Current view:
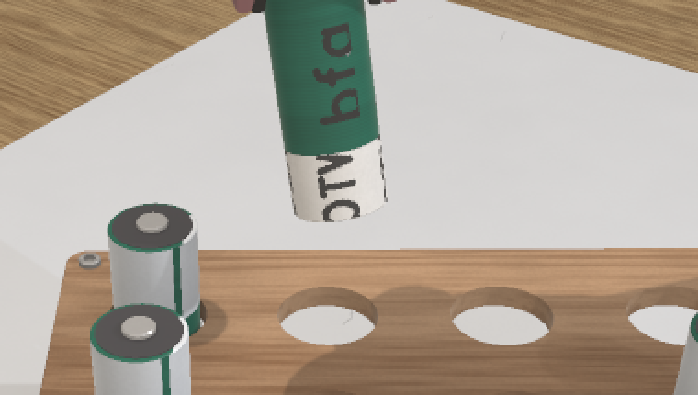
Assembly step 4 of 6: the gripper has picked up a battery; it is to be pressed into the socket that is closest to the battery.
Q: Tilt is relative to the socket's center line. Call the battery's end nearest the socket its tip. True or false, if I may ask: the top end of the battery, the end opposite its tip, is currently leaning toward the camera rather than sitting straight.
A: False
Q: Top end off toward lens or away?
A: away
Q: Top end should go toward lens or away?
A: toward
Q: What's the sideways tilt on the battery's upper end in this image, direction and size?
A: Left, 9.5°
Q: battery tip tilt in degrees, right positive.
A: 9.5
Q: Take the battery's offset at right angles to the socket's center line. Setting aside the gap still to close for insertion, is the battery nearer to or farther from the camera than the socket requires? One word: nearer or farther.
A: nearer
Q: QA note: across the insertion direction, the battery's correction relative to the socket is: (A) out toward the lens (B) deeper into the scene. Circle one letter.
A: B
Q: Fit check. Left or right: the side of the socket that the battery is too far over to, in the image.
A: Right
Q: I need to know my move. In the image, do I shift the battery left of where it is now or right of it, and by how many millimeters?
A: Left of it, 1.8 mm
